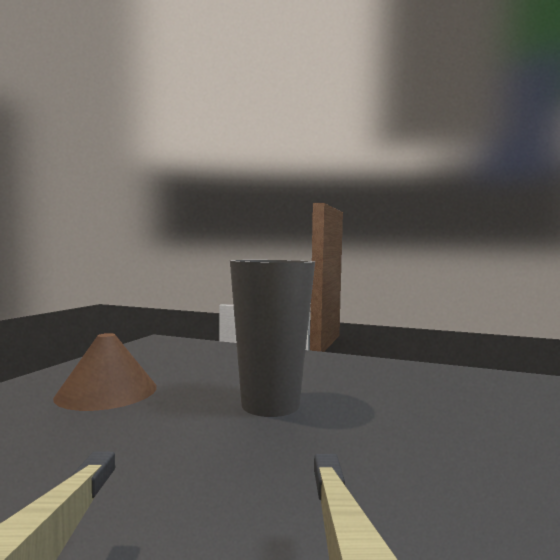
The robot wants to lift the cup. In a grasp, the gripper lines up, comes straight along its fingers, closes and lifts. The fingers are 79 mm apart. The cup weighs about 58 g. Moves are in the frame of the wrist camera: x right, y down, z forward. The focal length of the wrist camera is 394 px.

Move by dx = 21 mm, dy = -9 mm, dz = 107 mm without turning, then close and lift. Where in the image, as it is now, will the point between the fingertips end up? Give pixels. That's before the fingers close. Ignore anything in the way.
[272, 374]

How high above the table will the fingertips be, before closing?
33 mm

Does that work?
No
